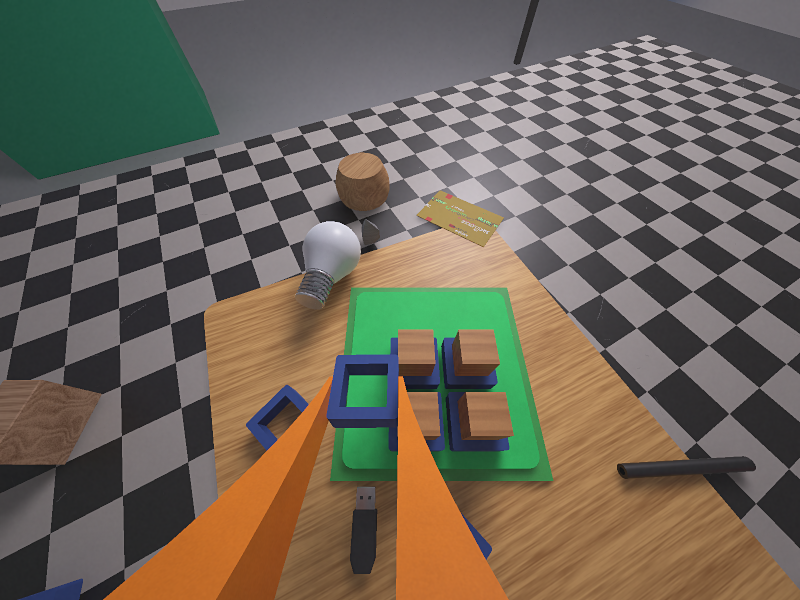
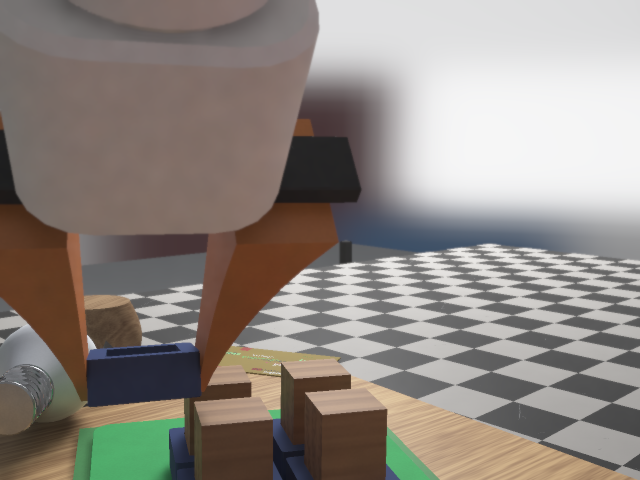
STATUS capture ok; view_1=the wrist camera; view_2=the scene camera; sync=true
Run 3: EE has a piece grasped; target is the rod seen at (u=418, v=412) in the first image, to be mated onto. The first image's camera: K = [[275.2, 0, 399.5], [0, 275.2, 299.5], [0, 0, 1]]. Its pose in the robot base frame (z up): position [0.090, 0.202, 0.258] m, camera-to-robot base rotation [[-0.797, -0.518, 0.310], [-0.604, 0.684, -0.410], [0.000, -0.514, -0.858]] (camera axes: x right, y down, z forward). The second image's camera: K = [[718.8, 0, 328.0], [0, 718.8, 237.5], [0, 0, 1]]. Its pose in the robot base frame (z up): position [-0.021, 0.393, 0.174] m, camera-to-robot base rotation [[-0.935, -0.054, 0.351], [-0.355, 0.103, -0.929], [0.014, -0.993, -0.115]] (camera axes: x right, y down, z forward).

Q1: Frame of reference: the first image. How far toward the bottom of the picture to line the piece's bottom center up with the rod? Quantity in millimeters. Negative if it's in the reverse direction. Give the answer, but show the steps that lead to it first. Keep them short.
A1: Bottom at (367, 395), rod at (418, 412)
Gap along the axis ≈ 5.6 mm
Pushed straight on, it lands at (368, 397)
Its miss has a component of 15.9 px toward the top of the picture
Scale that way ≈ 1.75 px/mm
Offset = 15.9 / 1.75 = 9.1 mm
=> 9.1
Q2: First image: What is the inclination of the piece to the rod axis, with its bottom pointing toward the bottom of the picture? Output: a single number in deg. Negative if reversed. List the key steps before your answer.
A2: Bottom at (367, 395)
10 mm back along its center line: (365, 388)
If it were straight, that would be at (365, 391)
The difference has a component of 3.1 px toward the top of the picture
At about 1.82 px/mm, that's 3.1 / 1.82 = 1.7 mm
Its back end leans asin(1.7 / 10) = 10° that way, so its bottom points toward the bottom of the picture
=> 10
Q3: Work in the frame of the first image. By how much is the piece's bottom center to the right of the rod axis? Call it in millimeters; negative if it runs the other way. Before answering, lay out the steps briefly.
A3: Bottom at (367, 395), rod at (418, 412)
Gap along the axis ≈ 5.6 mm
Pushed straight on, it lands at (368, 397)
Its miss has a component of 49.8 px to the left
Scale that way ≈ 1.66 px/mm
Offset = 49.8 / 1.66 = 30.0 mm
=> -30.0
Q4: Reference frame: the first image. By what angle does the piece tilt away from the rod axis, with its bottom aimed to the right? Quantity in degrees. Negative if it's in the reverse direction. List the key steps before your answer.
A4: Bottom at (367, 395)
10 mm back along its center line: (365, 388)
If it were straight, that would be at (365, 391)
The difference has a component of 0.3 px to the left
At about 1.78 px/mm, that's 0.3 / 1.78 = 0.2 mm
Its back end leans asin(0.2 / 10) = 1° that way, so its bottom points to the right
=> 1
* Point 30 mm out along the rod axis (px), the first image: (421, 403)
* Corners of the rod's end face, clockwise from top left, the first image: (397, 391), (437, 391), (440, 435), (397, 435)
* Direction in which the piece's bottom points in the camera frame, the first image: [0.01, 0.65, 0.76]
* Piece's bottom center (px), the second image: (144, 393)
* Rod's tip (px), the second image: (232, 410)
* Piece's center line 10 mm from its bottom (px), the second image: (143, 365)
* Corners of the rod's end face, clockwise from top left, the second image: (194, 401), (259, 396), (273, 419), (201, 426)
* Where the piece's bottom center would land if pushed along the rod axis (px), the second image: (144, 408)
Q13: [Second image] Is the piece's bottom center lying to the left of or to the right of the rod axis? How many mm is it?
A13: 30.7 mm left
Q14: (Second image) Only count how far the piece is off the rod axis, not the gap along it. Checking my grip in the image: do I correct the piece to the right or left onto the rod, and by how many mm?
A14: Right, 30.7 mm
